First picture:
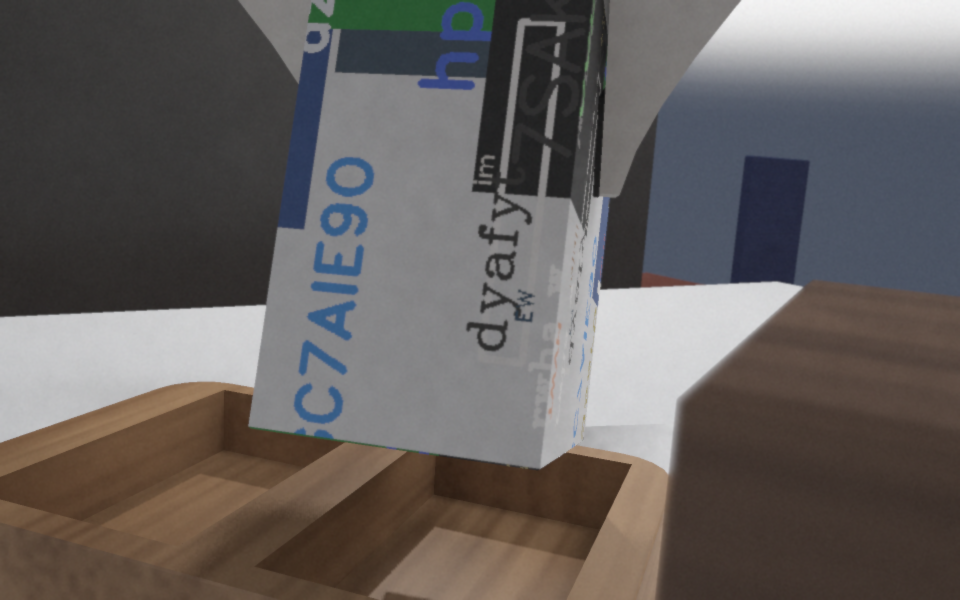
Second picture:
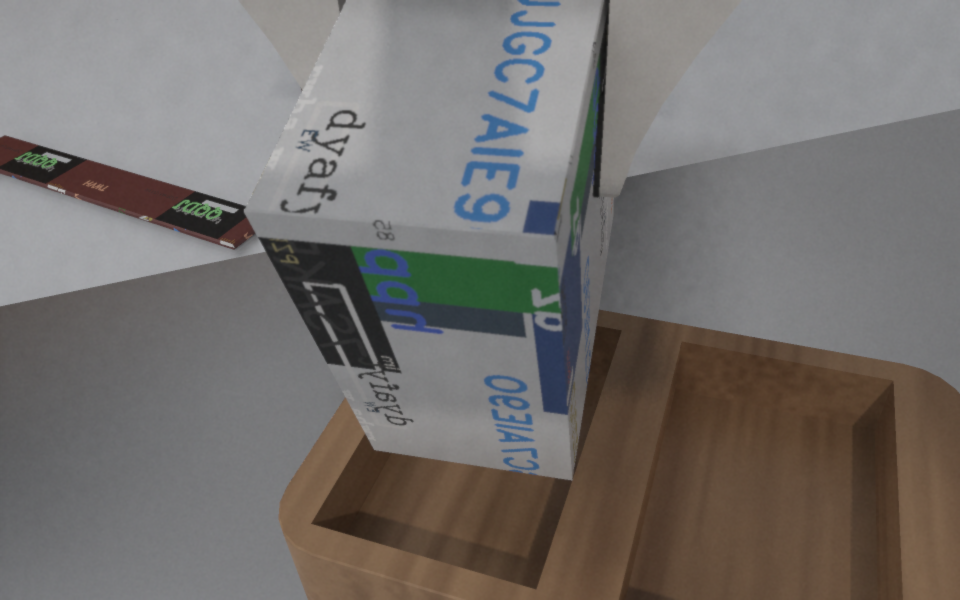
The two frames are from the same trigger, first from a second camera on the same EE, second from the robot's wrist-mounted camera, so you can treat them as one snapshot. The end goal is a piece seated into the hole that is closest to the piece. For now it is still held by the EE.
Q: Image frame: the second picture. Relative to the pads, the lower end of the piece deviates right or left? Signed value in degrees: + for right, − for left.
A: 0

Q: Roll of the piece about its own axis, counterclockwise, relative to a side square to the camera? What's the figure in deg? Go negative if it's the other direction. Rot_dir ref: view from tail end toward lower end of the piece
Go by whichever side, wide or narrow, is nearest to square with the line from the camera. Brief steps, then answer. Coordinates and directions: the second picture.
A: Across its lower end, its midline runs from x=415, y=314 to x=595, y=335
Square to the camera, that would run from x=413, y=340 to x=593, y=308
So it's rolled about 20° clockwise
So: -20

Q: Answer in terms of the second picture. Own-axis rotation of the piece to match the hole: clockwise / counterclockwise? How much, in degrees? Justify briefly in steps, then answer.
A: Across its lower end, its midline runs from x=415, y=314 to x=595, y=335
Matched to the hole, that would run from x=418, y=306 to x=593, y=343
So it's rolled about 6° counterclockwise
So: clockwise, 6 degrees

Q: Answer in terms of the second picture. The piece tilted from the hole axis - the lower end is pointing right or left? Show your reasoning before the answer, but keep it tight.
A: Lower end at x=503, y=324
50 mm back along its center line: x=469, y=132
If it were straight, that would be at x=489, y=79
The difference has a component of 24.2 px left
At about 6.8 px/mm, that's 24.2 / 6.8 = 3.6 mm
Its tail end leans asin(3.6 / 50) = 4° that way, so its lower end points right
So: right

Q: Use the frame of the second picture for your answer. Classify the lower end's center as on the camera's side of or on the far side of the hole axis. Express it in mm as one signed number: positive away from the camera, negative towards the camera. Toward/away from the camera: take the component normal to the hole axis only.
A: +9.4

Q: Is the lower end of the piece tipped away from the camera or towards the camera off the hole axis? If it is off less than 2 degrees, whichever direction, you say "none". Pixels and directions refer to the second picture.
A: away

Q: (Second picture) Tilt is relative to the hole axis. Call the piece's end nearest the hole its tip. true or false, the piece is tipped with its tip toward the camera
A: false
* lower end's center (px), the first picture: x=450, y=436
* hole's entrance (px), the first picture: x=476, y=506
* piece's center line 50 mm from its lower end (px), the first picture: x=489, y=113
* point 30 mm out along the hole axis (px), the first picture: x=487, y=328
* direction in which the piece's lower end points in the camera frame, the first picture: [-0.12, 0.99, -0.09]
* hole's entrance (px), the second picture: x=483, y=416
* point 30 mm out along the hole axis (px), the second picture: x=472, y=298
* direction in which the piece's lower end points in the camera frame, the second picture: [0.12, 0.57, 0.81]
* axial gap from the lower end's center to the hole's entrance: 15.3 mm
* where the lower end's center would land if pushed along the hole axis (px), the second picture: x=506, y=380
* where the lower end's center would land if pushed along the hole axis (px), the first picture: x=444, y=531
